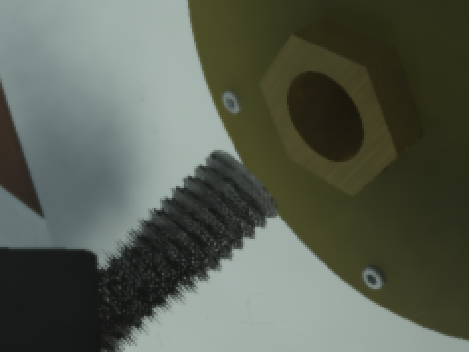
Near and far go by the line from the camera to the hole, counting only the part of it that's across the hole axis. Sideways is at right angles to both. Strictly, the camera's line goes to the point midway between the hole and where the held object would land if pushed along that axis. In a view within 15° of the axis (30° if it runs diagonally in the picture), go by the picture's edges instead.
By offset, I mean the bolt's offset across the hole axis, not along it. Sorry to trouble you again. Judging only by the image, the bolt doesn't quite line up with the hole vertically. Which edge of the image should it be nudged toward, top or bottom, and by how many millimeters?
Top, 1.1 mm
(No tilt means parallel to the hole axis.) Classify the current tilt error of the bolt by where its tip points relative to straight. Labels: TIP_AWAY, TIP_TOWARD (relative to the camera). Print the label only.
TIP_TOWARD
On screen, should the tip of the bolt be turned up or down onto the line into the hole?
down
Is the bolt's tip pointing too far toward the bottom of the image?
No
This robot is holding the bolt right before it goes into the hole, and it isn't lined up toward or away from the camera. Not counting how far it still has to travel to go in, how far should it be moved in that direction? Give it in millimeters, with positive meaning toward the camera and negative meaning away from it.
+2.4 mm
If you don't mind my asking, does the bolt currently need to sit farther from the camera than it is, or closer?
closer
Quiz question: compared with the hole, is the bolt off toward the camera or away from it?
Away from it
